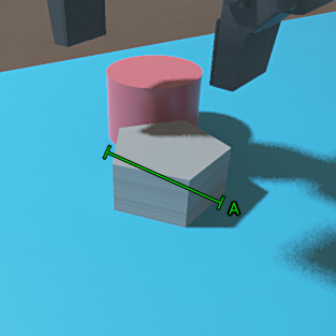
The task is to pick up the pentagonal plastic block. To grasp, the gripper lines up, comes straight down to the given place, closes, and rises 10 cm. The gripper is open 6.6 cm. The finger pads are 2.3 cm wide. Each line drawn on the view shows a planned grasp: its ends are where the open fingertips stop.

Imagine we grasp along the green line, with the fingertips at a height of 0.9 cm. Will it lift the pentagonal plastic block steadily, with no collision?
Yes
